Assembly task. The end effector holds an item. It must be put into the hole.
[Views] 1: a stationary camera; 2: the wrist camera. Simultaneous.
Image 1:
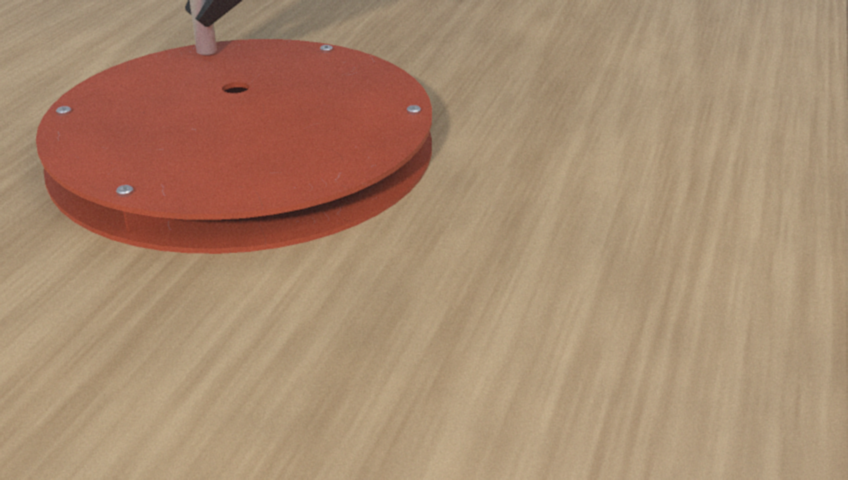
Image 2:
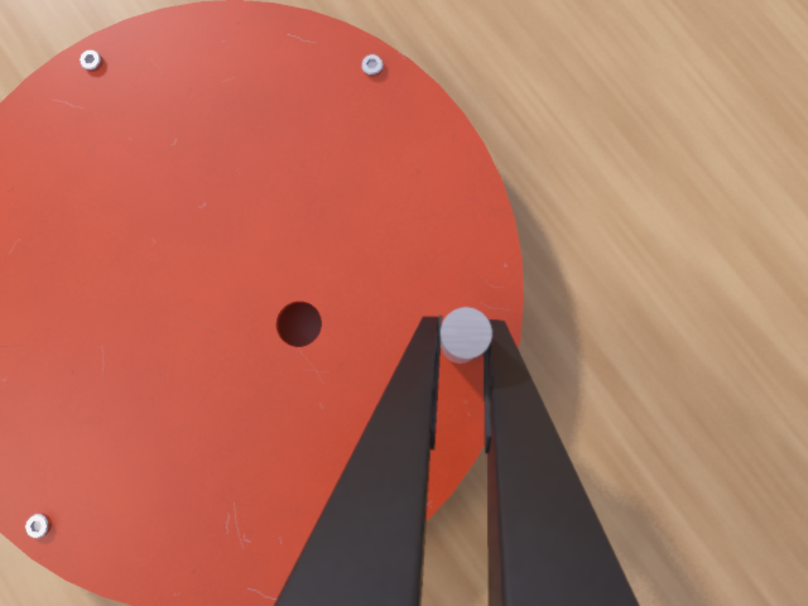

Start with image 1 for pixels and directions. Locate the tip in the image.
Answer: [206, 50]

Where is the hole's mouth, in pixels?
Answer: [235, 87]

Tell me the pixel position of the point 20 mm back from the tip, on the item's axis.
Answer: [201, 8]

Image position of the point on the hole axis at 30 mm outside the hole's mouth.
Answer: [228, 20]

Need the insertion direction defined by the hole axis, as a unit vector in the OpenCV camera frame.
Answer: [0.00, 0.84, 0.55]

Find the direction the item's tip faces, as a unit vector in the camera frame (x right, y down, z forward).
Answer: [0.00, 0.84, 0.55]

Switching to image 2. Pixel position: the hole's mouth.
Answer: [298, 323]

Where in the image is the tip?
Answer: [460, 344]

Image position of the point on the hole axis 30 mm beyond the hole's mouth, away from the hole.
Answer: [266, 311]

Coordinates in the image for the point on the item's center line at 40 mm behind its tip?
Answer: [466, 333]

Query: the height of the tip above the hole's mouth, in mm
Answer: 1.9 mm

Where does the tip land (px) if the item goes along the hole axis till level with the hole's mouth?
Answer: [460, 344]

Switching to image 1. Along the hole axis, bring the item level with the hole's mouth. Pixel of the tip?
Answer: [207, 54]

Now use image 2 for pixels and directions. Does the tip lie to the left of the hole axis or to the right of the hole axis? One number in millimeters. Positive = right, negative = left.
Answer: 40.3

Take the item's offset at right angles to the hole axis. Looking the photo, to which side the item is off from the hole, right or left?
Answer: Right

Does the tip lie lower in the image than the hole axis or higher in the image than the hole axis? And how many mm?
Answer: lower, 5.3 mm

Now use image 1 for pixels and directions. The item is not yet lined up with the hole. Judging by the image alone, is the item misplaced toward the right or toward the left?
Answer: Toward the left

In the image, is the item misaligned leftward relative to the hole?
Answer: Yes

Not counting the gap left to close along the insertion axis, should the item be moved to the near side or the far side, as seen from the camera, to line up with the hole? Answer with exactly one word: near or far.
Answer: near

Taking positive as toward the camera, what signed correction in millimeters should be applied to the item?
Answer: +39.3 mm
